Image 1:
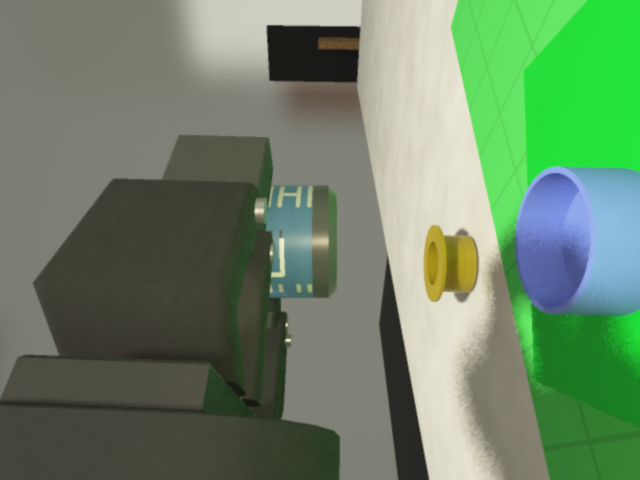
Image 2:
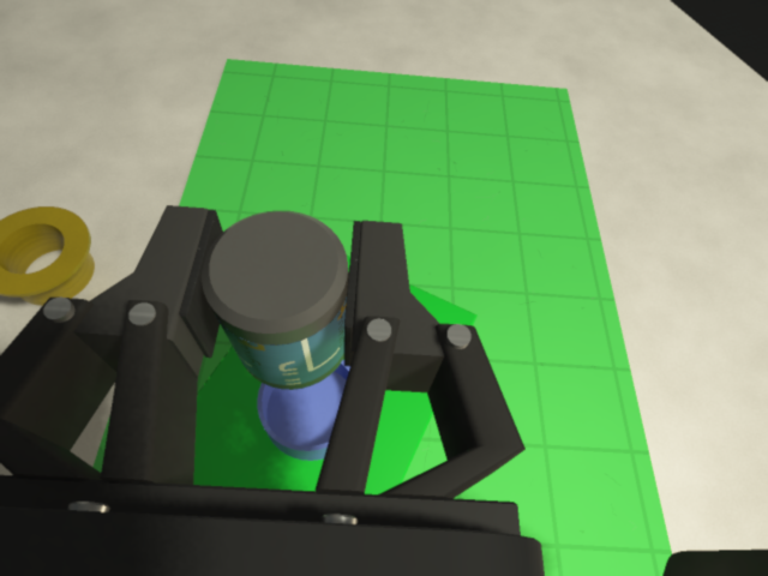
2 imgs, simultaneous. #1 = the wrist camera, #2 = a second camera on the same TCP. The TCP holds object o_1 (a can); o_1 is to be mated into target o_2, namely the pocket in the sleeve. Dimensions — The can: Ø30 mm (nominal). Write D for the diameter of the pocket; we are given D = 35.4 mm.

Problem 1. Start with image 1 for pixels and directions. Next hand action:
It's lined up and straight, so push it straight in.
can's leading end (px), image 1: (336, 241)
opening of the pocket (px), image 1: (547, 240)
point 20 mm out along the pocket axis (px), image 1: (472, 238)
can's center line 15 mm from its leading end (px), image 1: (280, 241)
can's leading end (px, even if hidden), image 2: (294, 338)
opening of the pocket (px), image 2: (310, 397)
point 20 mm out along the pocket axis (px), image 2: (306, 379)
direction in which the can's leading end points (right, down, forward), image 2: [-0.05, 0.49, 0.87]
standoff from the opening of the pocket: 56.1 mm
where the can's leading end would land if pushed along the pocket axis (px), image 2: (308, 401)
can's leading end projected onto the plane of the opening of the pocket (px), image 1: (548, 246)

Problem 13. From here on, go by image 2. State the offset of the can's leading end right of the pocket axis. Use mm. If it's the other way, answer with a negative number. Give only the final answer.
-1.1
